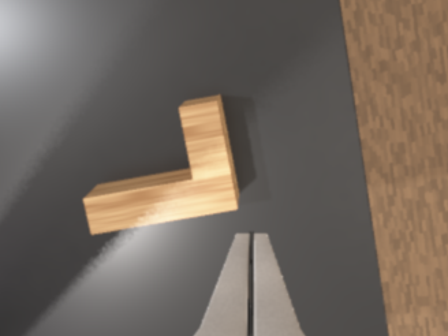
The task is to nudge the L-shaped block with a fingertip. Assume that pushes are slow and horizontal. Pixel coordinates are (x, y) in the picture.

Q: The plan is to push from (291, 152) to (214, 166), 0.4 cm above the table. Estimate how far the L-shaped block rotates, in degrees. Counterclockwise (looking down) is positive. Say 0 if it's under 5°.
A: 0
